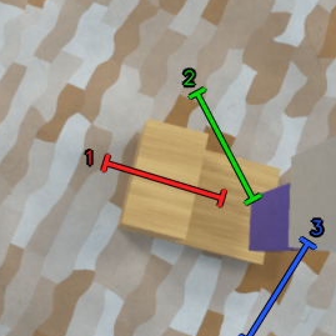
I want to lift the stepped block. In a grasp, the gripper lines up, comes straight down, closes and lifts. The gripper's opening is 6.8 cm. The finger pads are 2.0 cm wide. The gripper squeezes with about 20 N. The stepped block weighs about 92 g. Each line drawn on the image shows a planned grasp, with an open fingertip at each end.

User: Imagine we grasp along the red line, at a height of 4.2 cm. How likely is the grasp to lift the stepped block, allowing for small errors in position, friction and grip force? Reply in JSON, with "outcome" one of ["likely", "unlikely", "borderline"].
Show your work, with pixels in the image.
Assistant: Open fingertips: [105, 163] and [221, 198]
Way in: clear.
The fingers overlap it by 1.1 cm from their tips.
Width at the pads: 3.5 cm
Once gripped, the pads press on it head-on.
Weight: about 92 g
Center of mass: [179, 190], 1.3 cm horizontally from the middle of where it's gripped
The pads can hold that.
Answer: {"outcome": "likely"}
